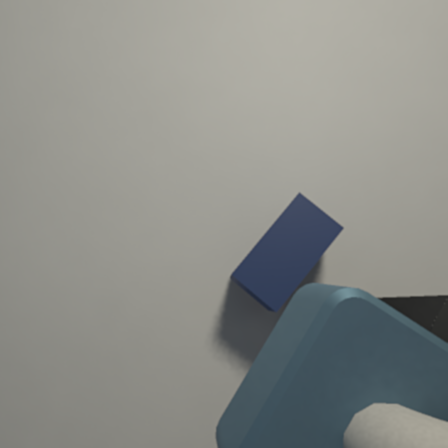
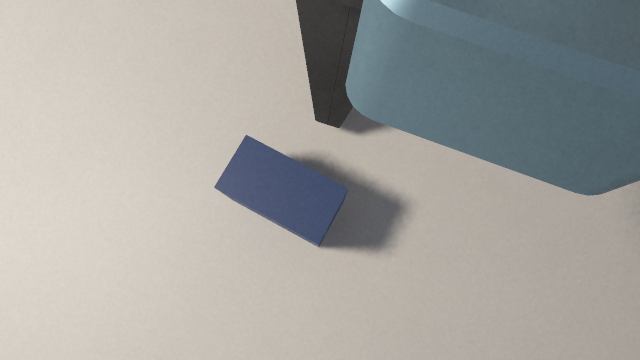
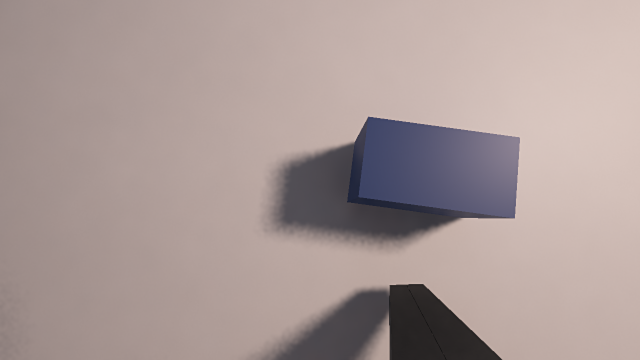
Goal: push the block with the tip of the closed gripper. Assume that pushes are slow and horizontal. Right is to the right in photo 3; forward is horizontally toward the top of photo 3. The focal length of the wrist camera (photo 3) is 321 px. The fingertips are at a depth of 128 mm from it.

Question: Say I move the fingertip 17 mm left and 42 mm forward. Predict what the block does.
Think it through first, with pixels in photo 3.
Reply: The push goes from (404, 291) to (360, 185).
In photo 3, it goes mostly up.
The center of mass is at (422, 174). Projected to the push's height, it's at (415, 176).
The push's line passes left of the center of mass.
Pushing up, left of the center of mass, turns it clockwise.
Answer: It slides, and turns clockwise by about 20° (seen from above).

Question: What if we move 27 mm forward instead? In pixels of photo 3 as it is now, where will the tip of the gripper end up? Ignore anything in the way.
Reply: (402, 222)
